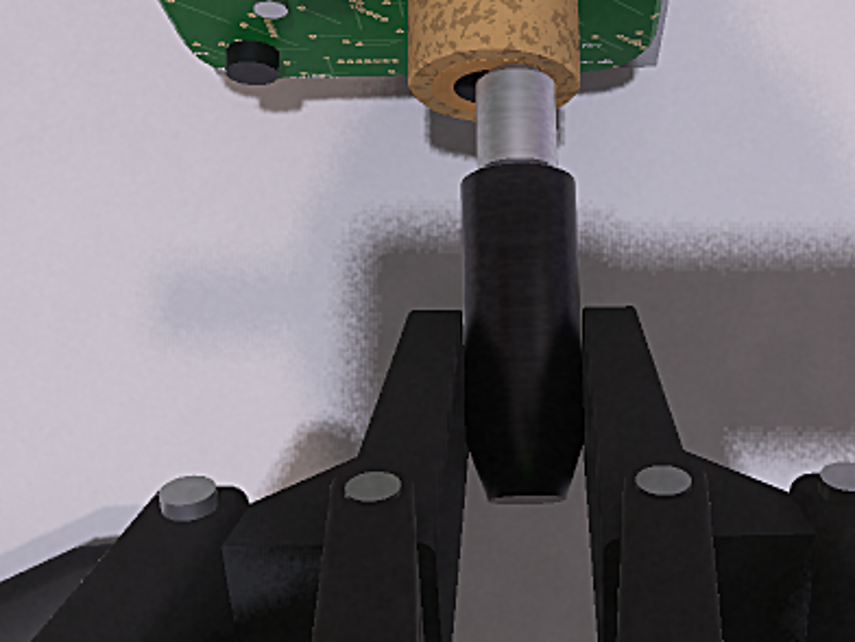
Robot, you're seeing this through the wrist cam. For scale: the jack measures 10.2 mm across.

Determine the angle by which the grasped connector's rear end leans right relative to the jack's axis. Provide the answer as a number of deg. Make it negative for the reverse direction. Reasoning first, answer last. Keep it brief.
Leading end at (514, 75)
50 mm back along its center line: (526, 487)
If it were straight, that would be at (521, 487)
The difference has a component of 5.1 px right
At about 8.88 px/mm, that's 5.1 / 8.88 = 0.6 mm
Its rear end leans asin(0.6 / 50) = 1° that way, so its leading end points left
So: 1
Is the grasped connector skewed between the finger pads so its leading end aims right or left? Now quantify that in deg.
Left, 1°
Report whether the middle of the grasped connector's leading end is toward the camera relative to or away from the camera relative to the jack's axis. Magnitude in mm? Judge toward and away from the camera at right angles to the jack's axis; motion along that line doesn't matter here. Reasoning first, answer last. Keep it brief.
Leading end at (514, 75), jack at (494, 87)
Gap along the axis ≈ 0.2 mm
Pushed straight in, it lands at (514, 74)
Its miss has a component of 13.5 px toward the camera
Scale that way ≈ 3.63 px/mm
Offset = 13.5 / 3.63 = 3.7 mm
So: Toward, 3.7 mm
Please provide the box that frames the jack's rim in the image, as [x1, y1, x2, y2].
[453, 69, 535, 105]
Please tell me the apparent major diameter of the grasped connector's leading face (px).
55 px
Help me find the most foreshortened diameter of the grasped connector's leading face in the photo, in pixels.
25 px
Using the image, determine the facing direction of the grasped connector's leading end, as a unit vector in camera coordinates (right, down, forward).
[-0.03, -0.98, 0.21]
